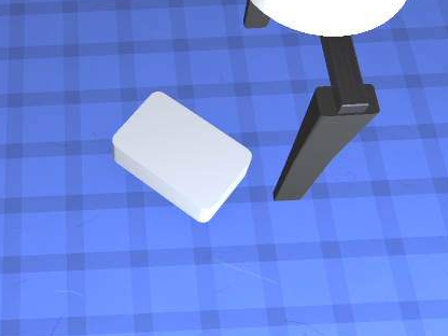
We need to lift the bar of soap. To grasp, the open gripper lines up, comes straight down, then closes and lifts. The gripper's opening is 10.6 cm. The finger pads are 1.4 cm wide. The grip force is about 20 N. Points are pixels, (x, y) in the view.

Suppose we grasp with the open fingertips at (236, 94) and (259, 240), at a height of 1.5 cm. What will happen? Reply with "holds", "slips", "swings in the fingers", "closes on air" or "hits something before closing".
slips
